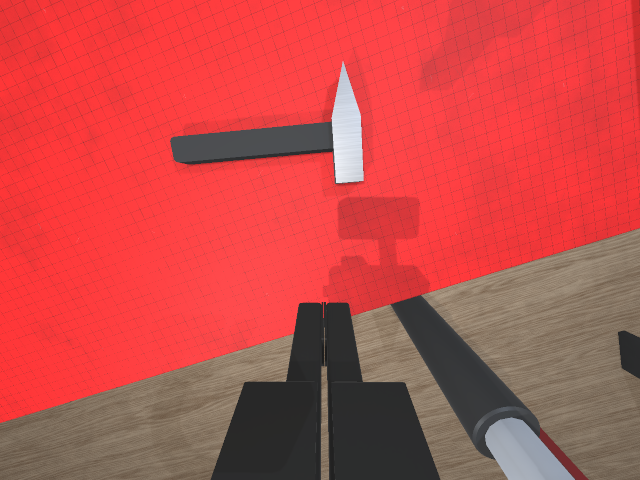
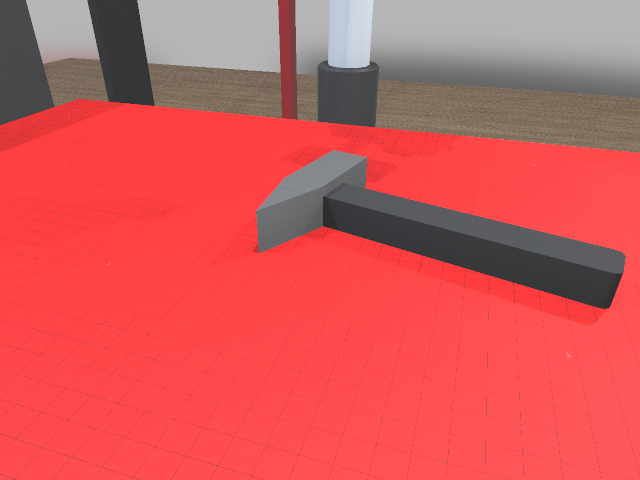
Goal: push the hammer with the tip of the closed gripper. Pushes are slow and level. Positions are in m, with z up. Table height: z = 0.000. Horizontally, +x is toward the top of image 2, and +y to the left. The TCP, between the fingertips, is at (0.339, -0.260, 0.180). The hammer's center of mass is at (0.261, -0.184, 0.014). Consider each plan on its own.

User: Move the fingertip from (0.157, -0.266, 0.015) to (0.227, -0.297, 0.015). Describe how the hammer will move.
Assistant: It slides, and turns counterclockwise by about 25° (seen from above).

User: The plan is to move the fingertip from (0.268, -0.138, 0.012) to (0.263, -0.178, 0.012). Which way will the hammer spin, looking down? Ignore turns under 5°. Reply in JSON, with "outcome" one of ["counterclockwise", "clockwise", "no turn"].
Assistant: {"outcome": "no turn"}

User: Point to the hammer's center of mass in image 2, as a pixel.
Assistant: (329, 196)

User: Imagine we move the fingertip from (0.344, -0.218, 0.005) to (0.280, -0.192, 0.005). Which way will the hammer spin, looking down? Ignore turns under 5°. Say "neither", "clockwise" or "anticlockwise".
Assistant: neither

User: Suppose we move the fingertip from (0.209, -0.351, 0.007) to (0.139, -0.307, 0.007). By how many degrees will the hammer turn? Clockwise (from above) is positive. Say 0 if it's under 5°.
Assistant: 18

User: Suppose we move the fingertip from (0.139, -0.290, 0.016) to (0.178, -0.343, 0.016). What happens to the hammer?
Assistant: It slides, and turns counterclockwise by about 10° (seen from above).

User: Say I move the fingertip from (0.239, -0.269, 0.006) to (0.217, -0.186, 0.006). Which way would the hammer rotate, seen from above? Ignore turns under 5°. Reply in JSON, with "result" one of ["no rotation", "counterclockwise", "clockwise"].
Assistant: {"result": "clockwise"}

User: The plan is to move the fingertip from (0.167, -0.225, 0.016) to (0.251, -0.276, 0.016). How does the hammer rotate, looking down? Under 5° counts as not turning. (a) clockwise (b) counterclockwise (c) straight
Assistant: b

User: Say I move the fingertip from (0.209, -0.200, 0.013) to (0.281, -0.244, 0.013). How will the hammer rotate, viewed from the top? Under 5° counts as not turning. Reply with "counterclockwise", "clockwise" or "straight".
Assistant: counterclockwise

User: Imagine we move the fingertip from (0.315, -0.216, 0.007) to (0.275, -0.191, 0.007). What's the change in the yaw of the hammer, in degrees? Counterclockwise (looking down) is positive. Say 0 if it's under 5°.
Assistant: 0

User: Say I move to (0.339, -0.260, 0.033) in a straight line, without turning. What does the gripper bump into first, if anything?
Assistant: Nothing

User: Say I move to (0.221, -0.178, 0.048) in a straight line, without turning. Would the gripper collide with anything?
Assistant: No.
